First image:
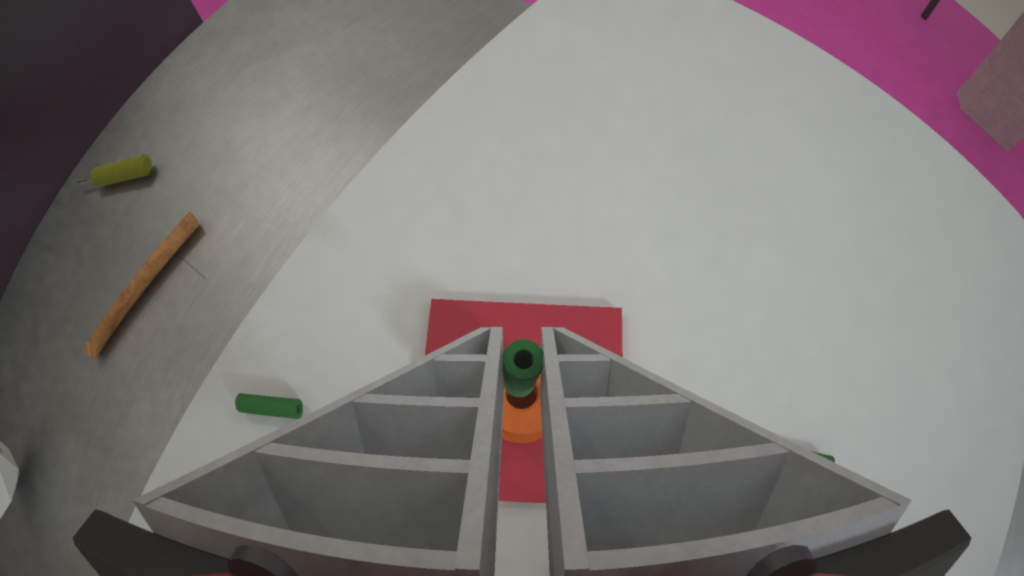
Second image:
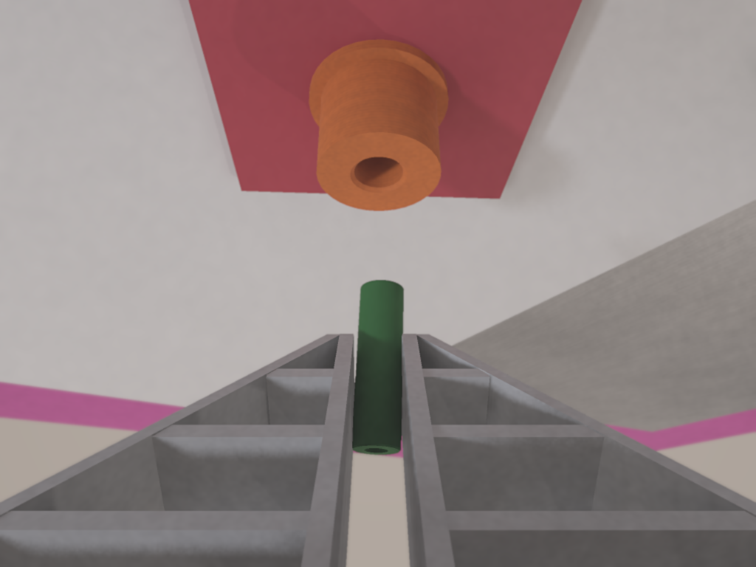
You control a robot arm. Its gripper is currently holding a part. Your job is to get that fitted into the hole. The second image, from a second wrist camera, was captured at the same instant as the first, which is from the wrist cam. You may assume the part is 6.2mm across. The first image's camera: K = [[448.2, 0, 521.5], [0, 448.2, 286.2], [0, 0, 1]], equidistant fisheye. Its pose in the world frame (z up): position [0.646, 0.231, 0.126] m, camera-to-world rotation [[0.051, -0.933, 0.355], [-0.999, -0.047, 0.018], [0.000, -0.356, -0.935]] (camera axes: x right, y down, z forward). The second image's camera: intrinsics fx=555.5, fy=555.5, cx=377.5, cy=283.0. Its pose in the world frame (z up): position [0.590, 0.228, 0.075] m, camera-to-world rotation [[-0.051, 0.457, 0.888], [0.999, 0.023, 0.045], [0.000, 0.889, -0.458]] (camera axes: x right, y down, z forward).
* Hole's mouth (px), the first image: (521, 392)
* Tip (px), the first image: (518, 381)
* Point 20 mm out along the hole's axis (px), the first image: (521, 379)
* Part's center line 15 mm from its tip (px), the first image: (521, 367)
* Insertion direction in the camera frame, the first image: [0.00, 0.36, 0.93]
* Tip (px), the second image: (382, 289)
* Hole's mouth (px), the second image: (378, 175)
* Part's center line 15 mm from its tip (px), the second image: (378, 394)
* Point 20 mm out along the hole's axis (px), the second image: (378, 288)
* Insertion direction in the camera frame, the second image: [0.00, -0.89, 0.46]
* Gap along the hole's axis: 20 mm
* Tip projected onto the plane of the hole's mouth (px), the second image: (381, 173)
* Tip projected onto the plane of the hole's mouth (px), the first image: (519, 394)

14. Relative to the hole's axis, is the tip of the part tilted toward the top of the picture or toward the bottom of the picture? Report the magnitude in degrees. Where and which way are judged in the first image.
0°

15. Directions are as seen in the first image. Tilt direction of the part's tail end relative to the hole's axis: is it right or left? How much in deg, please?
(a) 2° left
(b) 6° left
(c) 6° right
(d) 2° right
d

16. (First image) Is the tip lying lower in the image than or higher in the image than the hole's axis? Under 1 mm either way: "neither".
neither
